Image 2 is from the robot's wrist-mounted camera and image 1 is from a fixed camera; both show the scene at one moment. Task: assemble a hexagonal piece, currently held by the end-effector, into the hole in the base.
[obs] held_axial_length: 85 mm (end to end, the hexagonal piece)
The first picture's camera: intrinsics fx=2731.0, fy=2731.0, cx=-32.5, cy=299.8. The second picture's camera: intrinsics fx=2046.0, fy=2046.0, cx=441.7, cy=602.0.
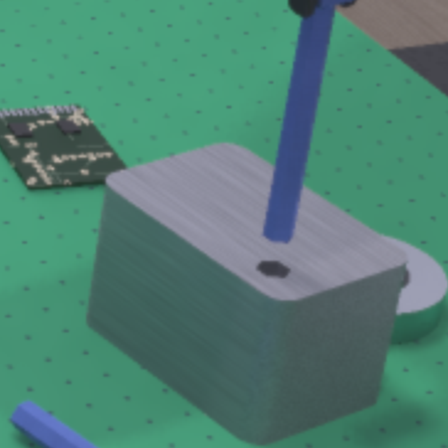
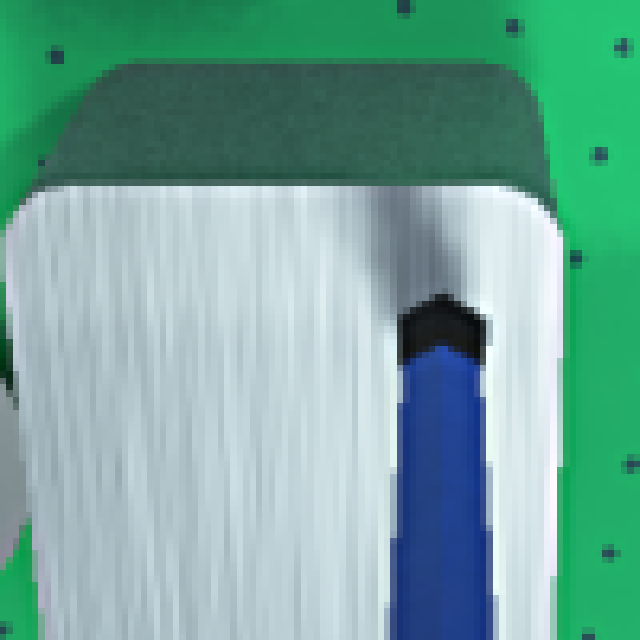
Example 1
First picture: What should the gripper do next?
It's lined up and straight, so guide it straight in.
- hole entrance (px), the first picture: (273,269)
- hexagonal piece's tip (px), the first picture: (277,236)
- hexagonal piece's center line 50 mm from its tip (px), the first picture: (314,36)
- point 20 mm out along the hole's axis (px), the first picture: (287,192)
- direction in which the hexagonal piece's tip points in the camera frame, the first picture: [-0.10, 0.85, 0.51]
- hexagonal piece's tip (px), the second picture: (441,388)
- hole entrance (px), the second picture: (442,342)
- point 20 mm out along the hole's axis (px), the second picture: (442,445)
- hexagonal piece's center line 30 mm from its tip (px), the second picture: (441,571)
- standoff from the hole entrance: 8.4 mm
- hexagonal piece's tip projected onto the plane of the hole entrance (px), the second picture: (441,348)
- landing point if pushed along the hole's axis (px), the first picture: (271,268)
